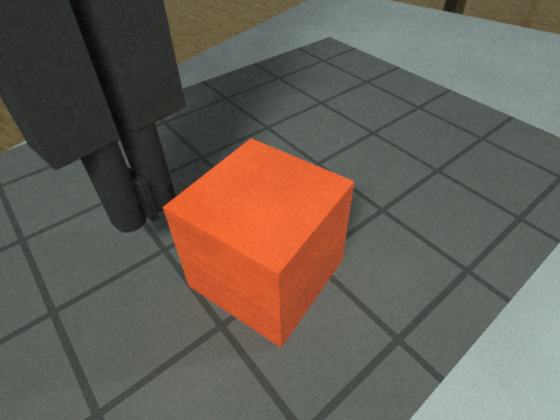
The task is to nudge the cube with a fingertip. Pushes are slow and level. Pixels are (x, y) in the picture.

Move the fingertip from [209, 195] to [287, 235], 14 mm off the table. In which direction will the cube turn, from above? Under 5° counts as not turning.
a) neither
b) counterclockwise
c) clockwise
c

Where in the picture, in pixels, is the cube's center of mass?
[265, 237]
